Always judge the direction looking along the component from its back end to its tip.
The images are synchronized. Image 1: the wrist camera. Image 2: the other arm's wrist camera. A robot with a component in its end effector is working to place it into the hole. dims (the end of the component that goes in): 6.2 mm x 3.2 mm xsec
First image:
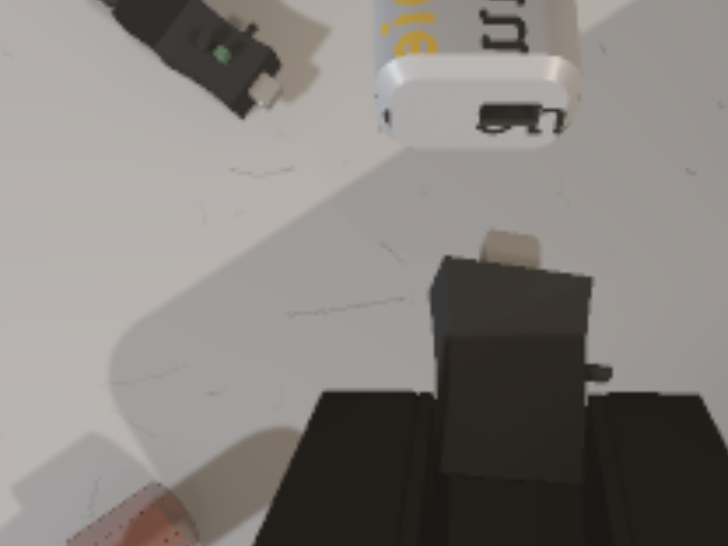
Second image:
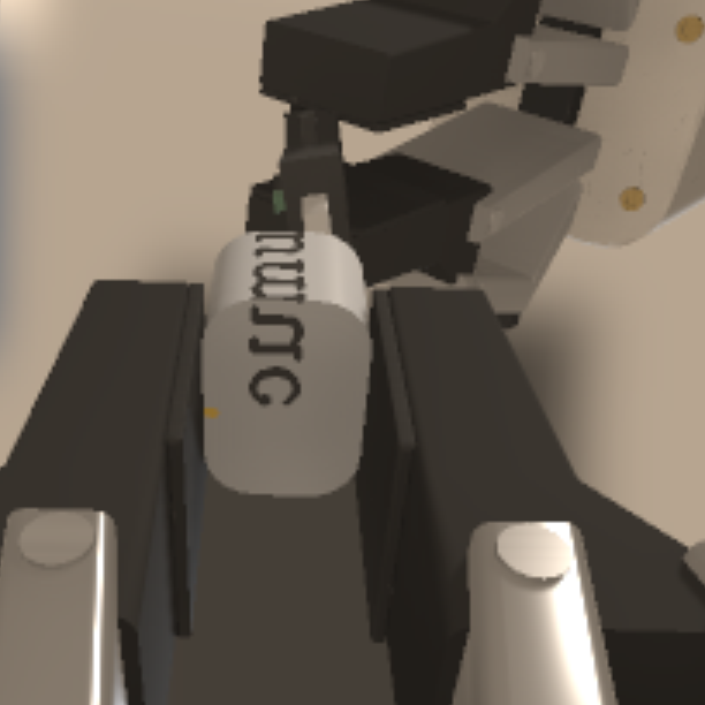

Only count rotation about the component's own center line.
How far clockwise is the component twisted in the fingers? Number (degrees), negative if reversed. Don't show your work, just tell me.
15
